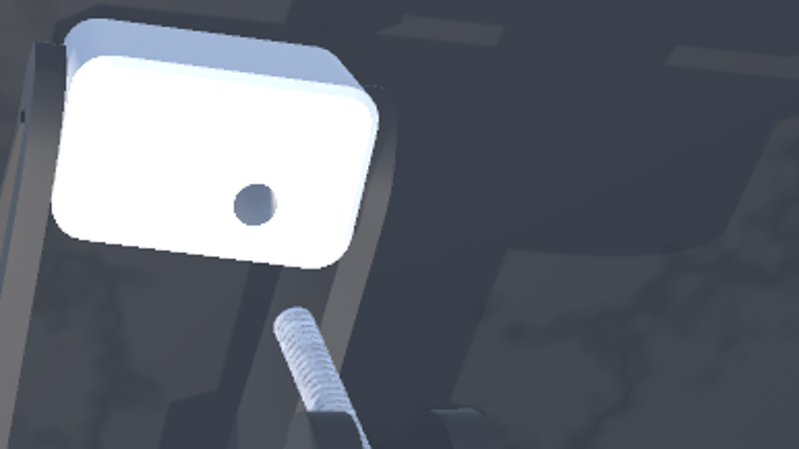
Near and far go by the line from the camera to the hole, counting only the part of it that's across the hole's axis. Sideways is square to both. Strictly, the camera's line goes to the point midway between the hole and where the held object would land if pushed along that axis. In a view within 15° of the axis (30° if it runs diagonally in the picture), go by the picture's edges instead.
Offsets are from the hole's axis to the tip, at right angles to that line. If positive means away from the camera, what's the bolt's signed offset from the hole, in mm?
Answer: +2.6 mm

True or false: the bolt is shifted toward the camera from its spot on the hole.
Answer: False

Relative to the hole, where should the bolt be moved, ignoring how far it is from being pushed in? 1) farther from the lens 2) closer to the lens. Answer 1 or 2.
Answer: 2

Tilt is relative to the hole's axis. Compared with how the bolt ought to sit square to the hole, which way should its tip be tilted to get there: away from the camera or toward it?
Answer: Away from the camera

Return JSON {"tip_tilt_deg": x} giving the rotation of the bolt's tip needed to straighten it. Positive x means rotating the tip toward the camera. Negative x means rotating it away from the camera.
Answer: {"tip_tilt_deg": -18}

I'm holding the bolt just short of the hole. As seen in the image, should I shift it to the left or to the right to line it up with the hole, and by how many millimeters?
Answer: To the right, 1.7 mm

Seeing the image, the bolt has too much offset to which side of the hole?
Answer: The left

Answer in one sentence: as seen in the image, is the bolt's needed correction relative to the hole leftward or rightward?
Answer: Its needed correction is rightward.
